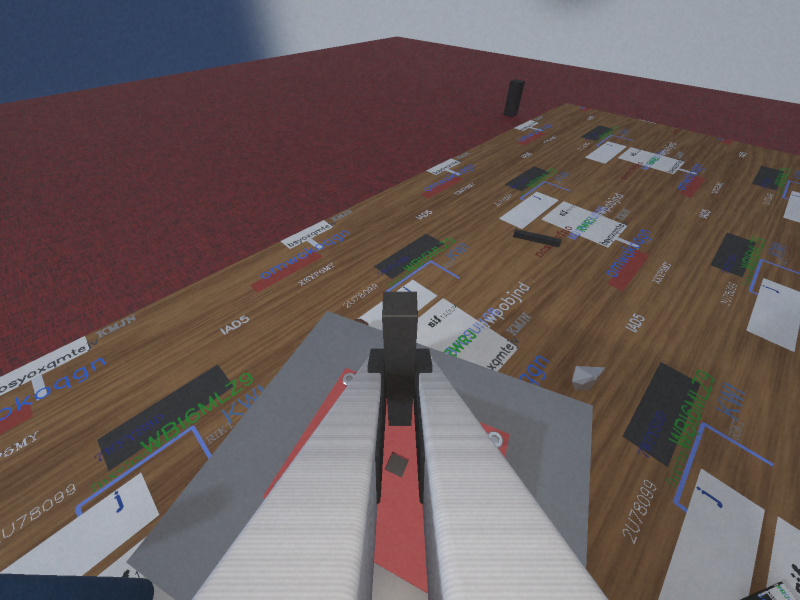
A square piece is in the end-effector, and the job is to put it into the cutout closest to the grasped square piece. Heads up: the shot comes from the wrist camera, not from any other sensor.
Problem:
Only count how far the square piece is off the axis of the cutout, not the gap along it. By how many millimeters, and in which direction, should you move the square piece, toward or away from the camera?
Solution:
3.6 mm toward the camera

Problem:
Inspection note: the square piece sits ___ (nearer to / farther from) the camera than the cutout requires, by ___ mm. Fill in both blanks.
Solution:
Farther from, 3.6 mm

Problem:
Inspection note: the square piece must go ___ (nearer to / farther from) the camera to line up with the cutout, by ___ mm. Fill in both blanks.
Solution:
Nearer to, 3.6 mm

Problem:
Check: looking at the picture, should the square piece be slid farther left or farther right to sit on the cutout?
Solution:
Farther left

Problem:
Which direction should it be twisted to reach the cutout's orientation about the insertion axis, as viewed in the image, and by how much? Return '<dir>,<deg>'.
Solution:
clockwise,24

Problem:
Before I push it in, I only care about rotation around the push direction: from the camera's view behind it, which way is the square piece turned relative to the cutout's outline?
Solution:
Counterclockwise
